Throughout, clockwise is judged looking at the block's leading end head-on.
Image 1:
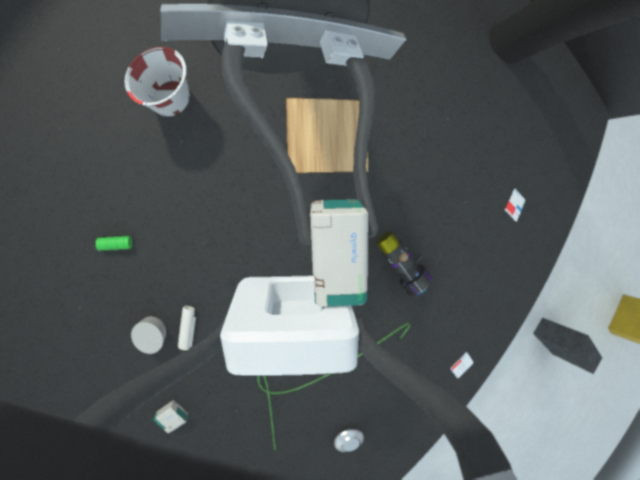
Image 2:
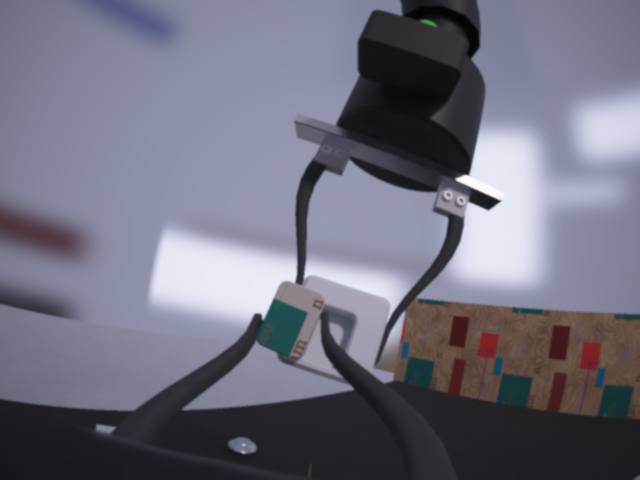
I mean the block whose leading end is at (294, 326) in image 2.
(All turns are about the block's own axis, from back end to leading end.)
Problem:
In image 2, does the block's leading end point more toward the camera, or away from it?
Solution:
Away

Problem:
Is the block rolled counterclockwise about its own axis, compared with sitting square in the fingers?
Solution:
Yes
